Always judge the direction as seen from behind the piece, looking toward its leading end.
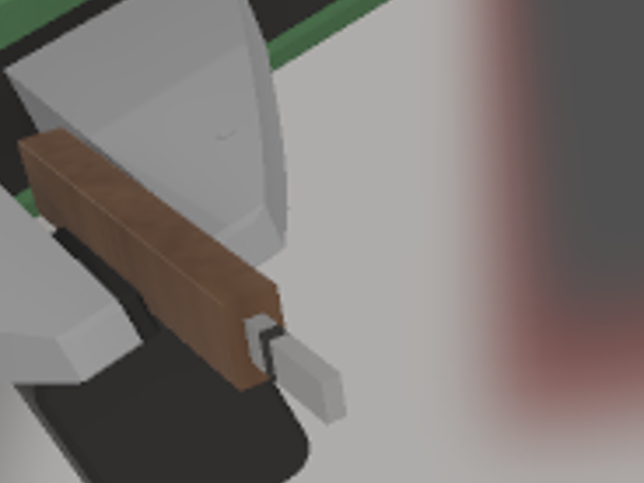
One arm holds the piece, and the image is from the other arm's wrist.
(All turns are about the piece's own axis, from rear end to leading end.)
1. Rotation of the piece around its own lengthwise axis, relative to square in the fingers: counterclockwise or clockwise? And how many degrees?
counterclockwise, 13.8 degrees
